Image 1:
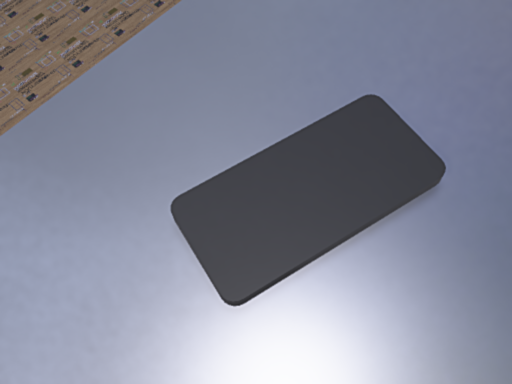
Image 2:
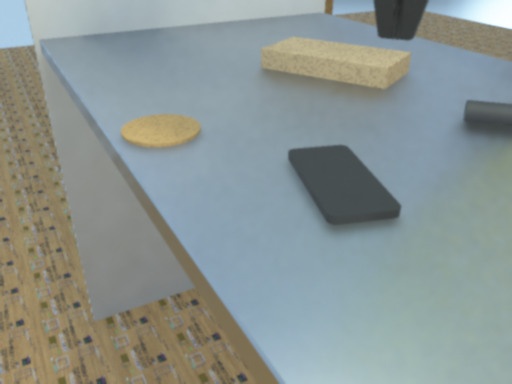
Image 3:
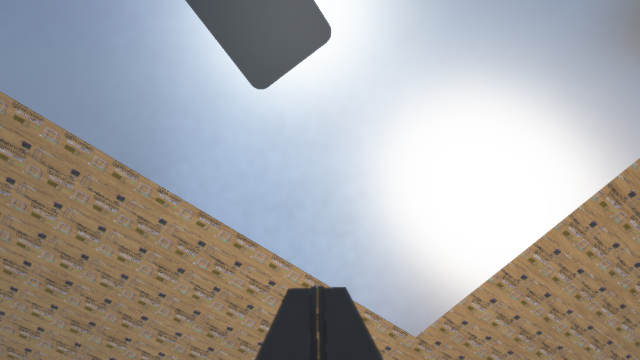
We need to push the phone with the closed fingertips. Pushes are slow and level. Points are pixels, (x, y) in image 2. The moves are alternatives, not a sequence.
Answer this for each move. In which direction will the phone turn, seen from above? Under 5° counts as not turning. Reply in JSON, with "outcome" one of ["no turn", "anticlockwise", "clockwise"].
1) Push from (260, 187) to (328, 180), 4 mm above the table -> {"outcome": "no turn"}
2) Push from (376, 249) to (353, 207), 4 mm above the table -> {"outcome": "no turn"}
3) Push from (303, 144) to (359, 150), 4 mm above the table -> {"outcome": "clockwise"}
